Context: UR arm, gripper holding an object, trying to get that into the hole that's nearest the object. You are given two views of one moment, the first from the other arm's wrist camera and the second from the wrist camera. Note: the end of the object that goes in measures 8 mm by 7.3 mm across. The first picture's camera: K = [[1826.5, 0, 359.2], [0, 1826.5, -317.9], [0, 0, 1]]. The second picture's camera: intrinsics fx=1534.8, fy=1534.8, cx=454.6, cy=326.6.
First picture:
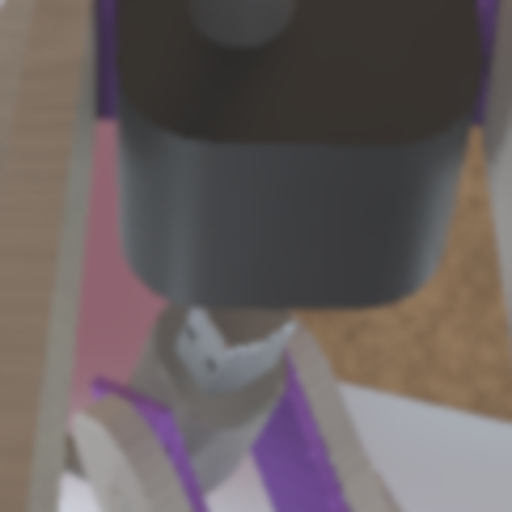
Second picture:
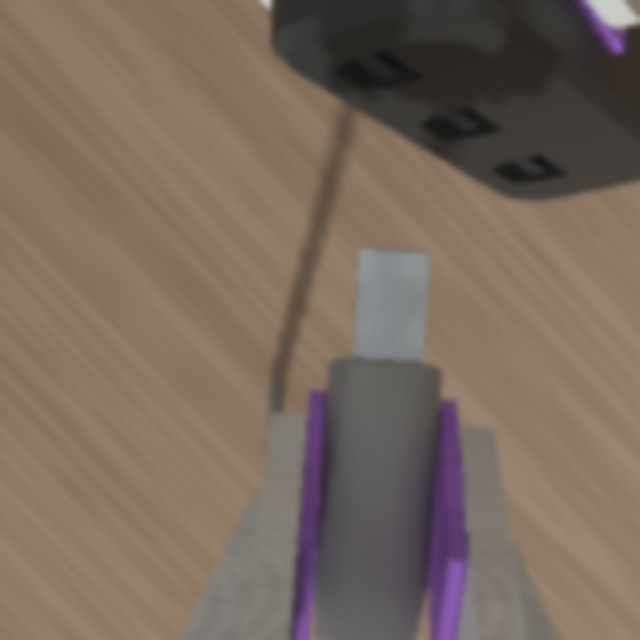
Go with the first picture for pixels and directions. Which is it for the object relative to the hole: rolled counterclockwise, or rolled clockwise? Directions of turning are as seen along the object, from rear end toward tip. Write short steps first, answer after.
Across its tip, its midline runs from [220, 271] to [267, 342]
Matched to the hole, that would run from [244, 265] to [242, 348]
So it's rolled about 36° clockwise
Answer: Clockwise
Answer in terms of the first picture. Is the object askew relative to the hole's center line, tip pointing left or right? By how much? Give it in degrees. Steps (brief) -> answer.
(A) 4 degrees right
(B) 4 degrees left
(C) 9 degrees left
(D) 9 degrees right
Tip at [243, 306]
30 mm back along its center line: [189, 414]
If it were straight, that would be at [232, 444]
The difference has a component of 45.9 px left
At about 9.41 px/mm, that's 45.9 / 9.41 = 4.9 mm
Its rear end leans asin(4.9 / 30) = 9° that way, so its tip points right
Answer: D
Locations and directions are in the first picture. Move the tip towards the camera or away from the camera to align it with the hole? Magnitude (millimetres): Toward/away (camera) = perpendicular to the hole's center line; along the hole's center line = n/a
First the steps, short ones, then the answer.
The first picture: tip at [243, 306], hole at [229, 185]
The second picture: tip at [393, 253], hole at [376, 73]
Let g be the gap along the axis, d the offset away from the first picture's camera, and s the offset to the right in the first picture
s ≈ 2.0 mm
In the first picture it looks 11.0 mm out along the axis: 0.51 g - 0.86 d + 0.01 s = 11.0
In the second picture it looks 19.2 mm out along the axis: 0.91 g + 0.34 d - 0.24 s = 19.2
Solving: g = 21.6 mm, d = 0.0 mm
Answer: 0.0 mm
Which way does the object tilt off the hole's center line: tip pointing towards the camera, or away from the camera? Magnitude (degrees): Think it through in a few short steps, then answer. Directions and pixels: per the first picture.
Tip at [243, 306]
30 mm back along its center line: [189, 414]
If it were straight, that would be at [232, 444]
The difference has a component of 25.2 px away from the camera
At about 9.29 px/mm, that's 25.2 / 9.29 = 2.7 mm
Its rear end leans asin(2.7 / 30) = 5° that way, so its tip points towards the camera
Answer: Towards, 5 degrees
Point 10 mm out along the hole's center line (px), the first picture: [226, 243]
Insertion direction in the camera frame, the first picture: [0.08, -0.72, -0.69]
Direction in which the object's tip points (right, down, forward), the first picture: [0.24, -0.64, -0.73]
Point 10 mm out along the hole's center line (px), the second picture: [376, 156]
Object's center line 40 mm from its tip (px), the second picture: [365, 629]
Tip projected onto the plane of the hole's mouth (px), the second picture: [391, 68]
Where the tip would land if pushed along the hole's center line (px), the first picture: [253, 185]
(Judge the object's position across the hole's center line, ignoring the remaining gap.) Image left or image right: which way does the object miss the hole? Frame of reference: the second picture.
Image right
